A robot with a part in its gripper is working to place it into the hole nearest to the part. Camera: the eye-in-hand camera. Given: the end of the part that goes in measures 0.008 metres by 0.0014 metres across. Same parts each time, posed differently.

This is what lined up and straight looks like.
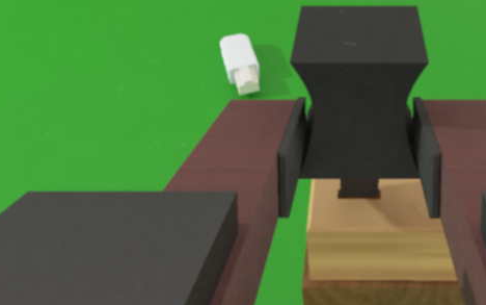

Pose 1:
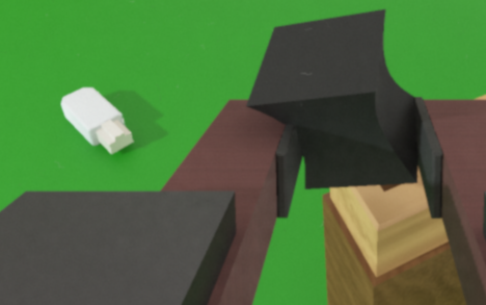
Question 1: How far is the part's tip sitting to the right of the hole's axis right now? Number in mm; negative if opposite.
-3.1
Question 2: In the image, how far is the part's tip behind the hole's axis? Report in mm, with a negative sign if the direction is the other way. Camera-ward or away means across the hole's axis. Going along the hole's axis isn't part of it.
-3.7
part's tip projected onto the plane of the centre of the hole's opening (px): (384, 192)
